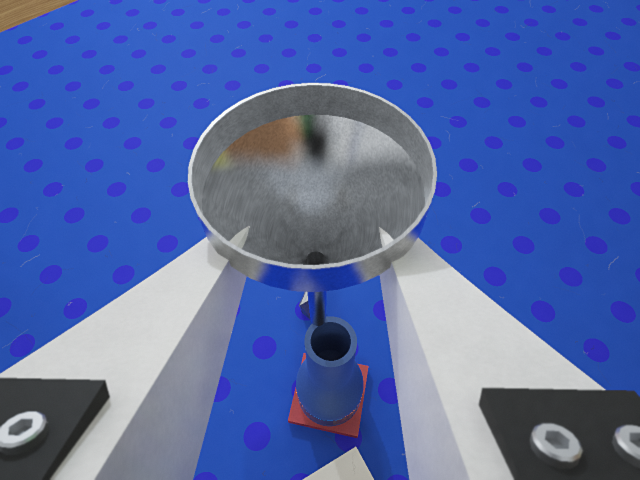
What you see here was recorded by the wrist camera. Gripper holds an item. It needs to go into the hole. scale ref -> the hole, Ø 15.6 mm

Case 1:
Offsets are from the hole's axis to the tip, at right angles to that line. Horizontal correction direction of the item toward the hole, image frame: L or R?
R

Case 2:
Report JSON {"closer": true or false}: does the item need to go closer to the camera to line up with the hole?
{"closer": true}
